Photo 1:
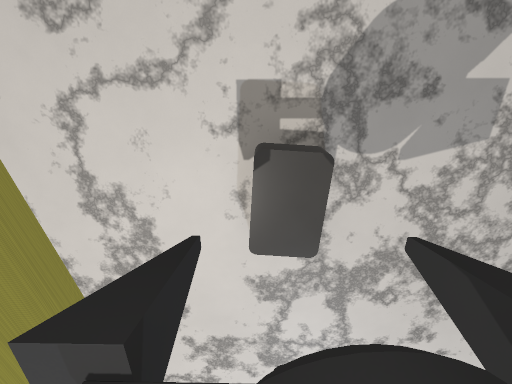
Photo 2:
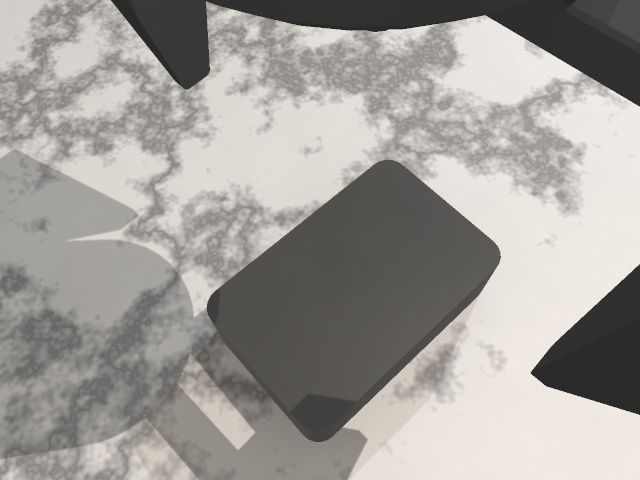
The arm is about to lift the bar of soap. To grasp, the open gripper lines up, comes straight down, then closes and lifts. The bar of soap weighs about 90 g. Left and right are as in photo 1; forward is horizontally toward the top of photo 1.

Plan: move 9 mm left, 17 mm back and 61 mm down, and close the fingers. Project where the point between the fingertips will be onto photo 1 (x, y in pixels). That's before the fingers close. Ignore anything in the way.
[276, 216]

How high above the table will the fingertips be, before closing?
14 mm

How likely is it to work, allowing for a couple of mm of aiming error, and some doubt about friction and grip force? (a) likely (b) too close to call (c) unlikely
a

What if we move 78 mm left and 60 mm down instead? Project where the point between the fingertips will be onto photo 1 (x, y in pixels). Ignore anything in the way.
[188, 197]

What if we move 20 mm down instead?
[297, 223]

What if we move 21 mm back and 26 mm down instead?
[293, 247]

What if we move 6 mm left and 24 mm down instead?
[286, 220]

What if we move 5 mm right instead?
[311, 242]

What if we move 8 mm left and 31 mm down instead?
[282, 215]

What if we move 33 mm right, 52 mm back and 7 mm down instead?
[347, 307]

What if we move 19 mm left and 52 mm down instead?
[265, 202]
